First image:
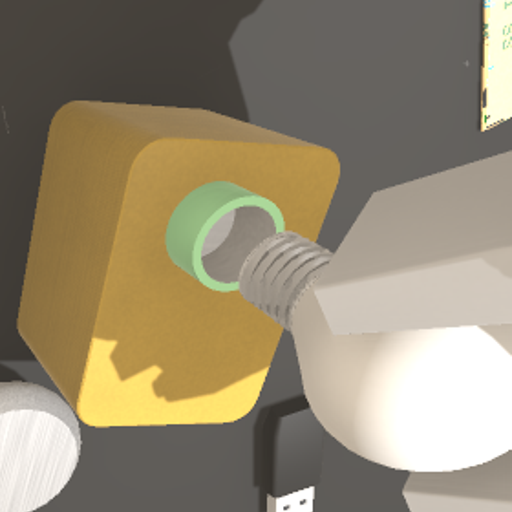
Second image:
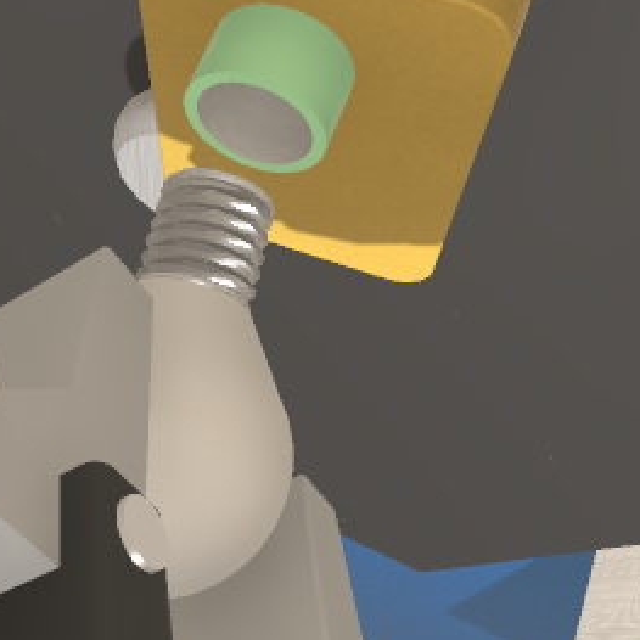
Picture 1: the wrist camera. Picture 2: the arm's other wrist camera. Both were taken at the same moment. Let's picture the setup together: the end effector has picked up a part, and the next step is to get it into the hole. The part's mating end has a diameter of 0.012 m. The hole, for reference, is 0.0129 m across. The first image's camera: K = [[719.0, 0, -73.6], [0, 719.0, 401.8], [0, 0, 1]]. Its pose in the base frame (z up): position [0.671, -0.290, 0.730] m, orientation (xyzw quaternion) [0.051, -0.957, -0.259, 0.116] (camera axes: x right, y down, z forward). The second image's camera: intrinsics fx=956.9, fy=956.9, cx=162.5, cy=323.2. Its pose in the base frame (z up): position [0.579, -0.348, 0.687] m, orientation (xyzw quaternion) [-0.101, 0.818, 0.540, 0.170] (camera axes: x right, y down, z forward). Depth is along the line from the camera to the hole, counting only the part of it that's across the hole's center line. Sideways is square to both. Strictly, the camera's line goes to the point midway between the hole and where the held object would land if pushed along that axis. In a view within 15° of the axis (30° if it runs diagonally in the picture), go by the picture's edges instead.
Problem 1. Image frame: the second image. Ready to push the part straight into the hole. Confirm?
No. Tilt the part's back end 9° left and 3° to the near side, pivoting on its leading end. Then guide it straight in.
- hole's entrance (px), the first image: [238, 245]
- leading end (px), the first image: [270, 266]
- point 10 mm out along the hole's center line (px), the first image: [276, 267]
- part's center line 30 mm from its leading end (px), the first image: [440, 376]
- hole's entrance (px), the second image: [253, 125]
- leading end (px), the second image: [219, 195]
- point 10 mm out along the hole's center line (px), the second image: [218, 201]
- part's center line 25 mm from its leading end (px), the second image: [157, 430]
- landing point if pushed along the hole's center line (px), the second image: [251, 125]
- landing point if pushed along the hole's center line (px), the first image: [236, 246]
